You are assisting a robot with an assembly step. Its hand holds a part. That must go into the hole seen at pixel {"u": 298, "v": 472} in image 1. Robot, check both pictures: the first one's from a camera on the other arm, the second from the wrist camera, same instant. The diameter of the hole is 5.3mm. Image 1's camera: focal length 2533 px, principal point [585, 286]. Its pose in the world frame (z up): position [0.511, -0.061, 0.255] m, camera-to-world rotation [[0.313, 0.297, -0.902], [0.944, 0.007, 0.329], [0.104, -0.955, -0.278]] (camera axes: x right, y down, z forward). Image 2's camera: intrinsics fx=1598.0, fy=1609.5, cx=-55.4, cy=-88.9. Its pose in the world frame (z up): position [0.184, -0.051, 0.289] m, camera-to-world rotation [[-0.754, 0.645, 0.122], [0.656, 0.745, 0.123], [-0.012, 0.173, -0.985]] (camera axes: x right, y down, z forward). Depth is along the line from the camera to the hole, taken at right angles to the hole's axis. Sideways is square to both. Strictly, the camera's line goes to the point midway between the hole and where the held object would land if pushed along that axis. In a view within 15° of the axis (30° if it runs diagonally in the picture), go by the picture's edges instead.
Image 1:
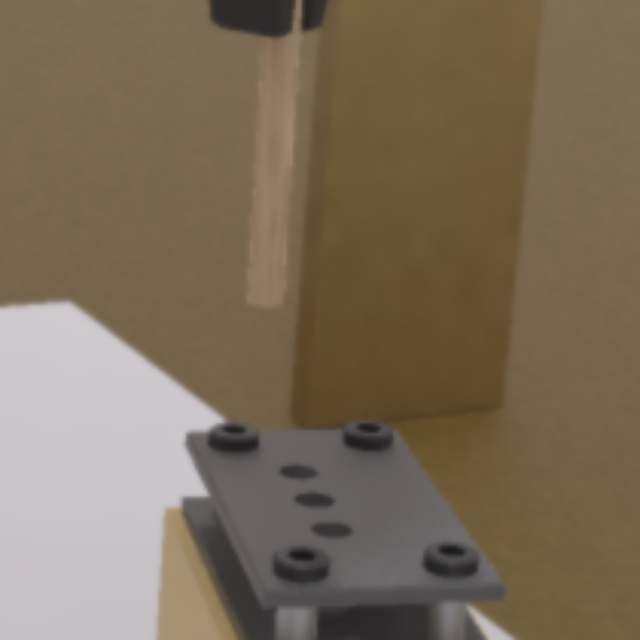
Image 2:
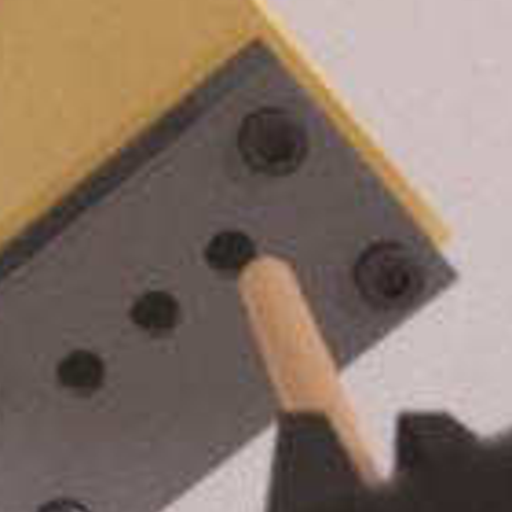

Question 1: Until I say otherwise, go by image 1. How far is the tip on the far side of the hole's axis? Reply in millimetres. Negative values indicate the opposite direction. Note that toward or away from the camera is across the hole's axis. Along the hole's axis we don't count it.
+2.3

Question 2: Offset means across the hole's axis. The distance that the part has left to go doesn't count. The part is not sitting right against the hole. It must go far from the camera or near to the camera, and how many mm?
Near to the camera, by 2.3 mm.

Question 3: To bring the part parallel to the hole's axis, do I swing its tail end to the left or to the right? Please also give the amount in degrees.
0.7 degrees right

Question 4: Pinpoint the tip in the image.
[265, 301]

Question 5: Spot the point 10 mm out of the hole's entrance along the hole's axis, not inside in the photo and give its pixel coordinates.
[303, 400]

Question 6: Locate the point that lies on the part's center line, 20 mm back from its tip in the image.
[274, 153]

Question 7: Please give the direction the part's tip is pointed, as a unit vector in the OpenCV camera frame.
[-0.09, 0.95, 0.30]

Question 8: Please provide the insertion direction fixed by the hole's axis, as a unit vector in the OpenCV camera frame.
[-0.10, 0.95, 0.28]

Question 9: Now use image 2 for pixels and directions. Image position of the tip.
[266, 283]

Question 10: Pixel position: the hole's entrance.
[230, 253]

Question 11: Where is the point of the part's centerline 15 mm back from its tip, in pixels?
[298, 361]

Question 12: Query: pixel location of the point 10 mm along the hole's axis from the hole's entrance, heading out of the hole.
[247, 294]

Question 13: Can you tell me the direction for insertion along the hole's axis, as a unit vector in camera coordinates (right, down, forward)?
[0.01, -0.17, 0.98]

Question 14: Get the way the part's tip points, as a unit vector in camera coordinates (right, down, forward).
[0.04, -0.17, 0.98]

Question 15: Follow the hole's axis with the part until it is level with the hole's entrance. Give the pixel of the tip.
[225, 194]

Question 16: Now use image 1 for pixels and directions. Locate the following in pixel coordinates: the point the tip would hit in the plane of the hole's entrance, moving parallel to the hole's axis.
[253, 462]
